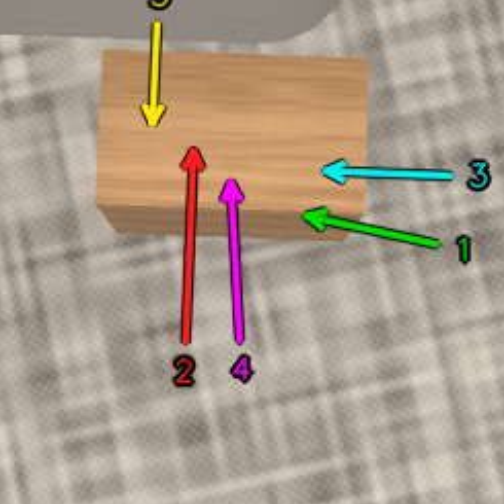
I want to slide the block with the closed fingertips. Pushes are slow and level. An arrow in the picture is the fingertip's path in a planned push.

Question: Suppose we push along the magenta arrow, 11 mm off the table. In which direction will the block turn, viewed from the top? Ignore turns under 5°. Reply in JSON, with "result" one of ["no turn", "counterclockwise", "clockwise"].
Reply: {"result": "no turn"}
